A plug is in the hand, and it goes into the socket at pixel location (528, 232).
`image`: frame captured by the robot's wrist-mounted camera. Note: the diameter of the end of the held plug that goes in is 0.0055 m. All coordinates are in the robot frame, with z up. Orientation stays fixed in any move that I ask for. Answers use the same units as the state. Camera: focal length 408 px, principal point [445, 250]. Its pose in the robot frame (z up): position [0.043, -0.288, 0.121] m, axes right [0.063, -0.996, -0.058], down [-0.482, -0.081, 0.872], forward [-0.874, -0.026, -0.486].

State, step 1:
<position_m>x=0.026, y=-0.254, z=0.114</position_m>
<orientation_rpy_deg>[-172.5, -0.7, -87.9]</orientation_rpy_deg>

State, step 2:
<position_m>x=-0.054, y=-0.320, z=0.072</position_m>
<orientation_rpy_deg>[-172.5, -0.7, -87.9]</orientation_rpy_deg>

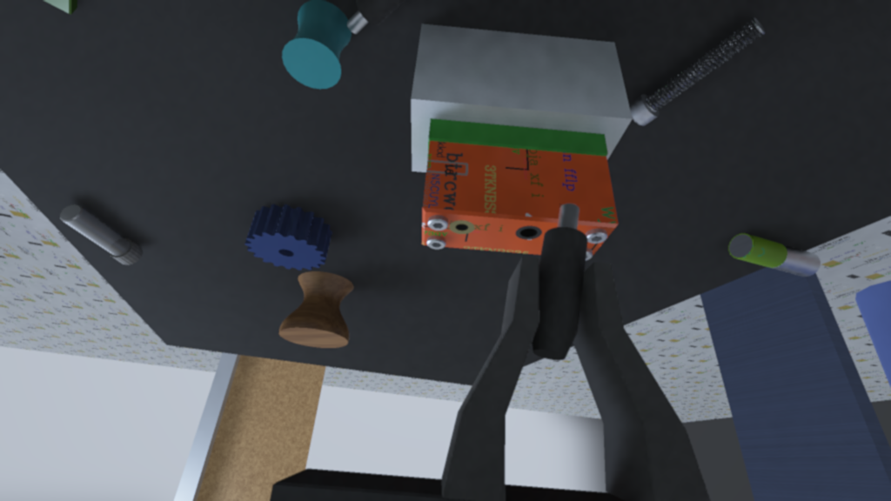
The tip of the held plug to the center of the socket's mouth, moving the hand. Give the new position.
x=-0.077, y=-0.313, z=0.068
